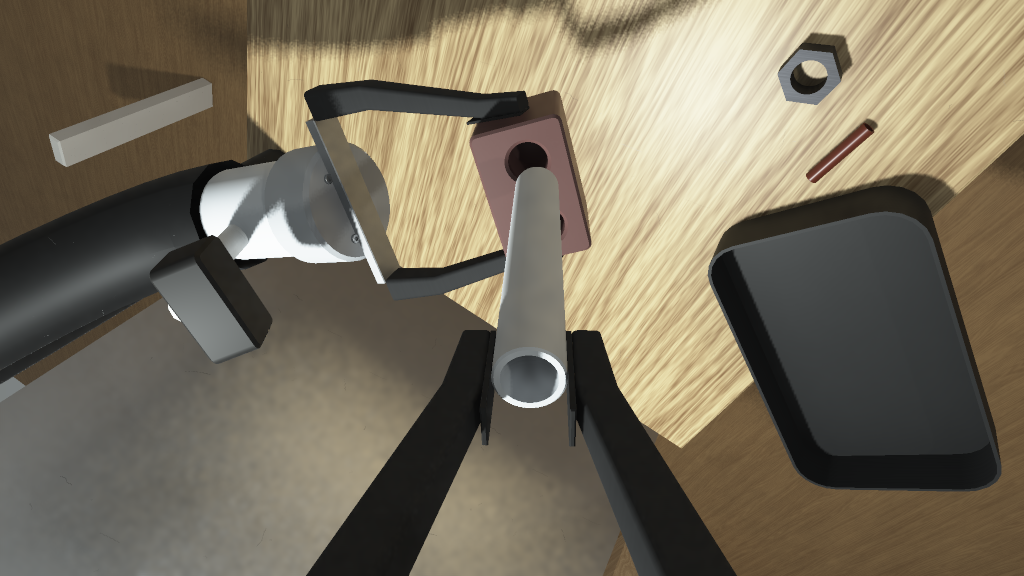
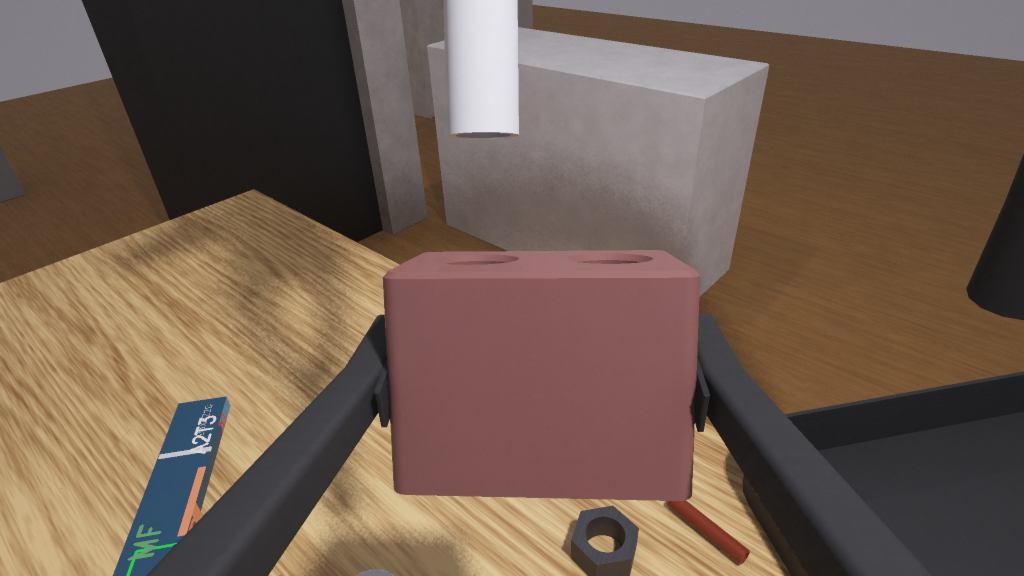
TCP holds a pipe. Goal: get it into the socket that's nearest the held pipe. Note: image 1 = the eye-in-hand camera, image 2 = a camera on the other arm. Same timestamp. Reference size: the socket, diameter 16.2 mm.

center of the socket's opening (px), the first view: (527, 162)
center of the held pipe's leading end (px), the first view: (536, 187)
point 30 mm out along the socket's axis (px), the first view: (524, 189)
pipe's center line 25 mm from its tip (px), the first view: (535, 214)
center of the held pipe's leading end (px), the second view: (483, 135)
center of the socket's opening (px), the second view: (476, 259)
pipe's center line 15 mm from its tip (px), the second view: (481, 64)
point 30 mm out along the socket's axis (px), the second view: (472, 118)
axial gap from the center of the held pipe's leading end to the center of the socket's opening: 27 mm
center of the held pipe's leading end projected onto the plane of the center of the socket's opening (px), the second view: (486, 257)
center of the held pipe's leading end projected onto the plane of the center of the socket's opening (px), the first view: (538, 164)
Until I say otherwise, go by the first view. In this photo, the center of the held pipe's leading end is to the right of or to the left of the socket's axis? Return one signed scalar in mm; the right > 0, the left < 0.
4
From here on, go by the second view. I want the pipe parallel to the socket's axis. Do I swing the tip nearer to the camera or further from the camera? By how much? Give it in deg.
1° further
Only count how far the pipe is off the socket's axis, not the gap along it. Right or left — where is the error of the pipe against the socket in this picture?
Right
